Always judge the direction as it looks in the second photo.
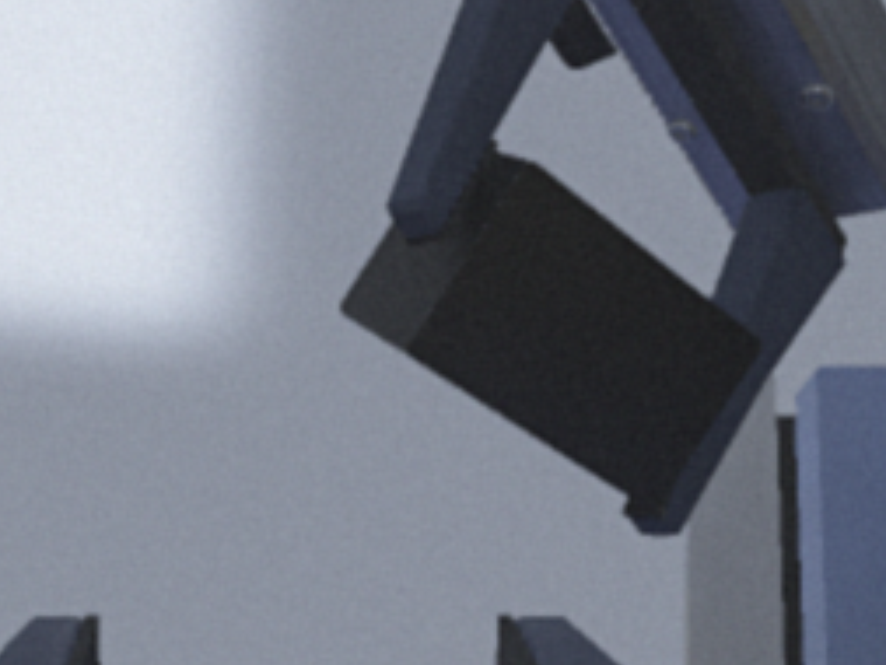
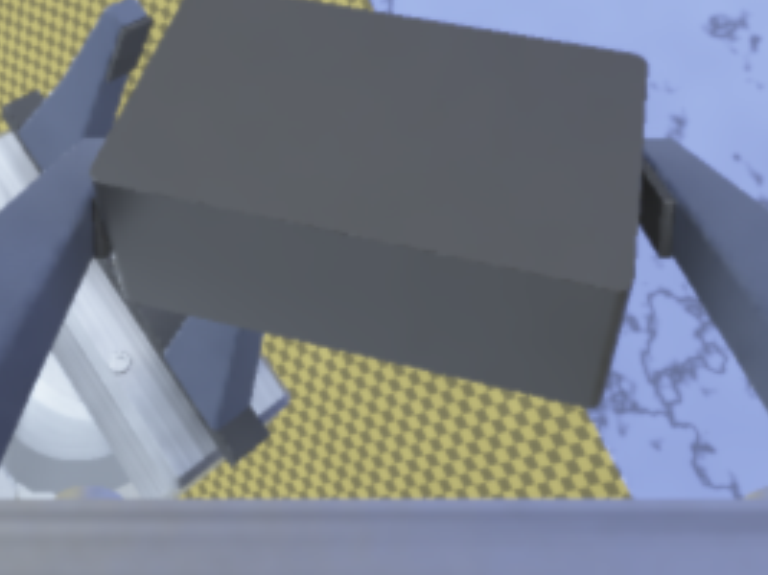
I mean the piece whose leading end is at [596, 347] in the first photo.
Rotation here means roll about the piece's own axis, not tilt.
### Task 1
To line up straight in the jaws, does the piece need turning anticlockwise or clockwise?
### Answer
anticlockwise
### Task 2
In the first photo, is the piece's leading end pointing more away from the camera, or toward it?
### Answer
toward
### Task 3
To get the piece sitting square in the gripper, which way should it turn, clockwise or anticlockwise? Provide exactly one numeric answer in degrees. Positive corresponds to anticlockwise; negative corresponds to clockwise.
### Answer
15
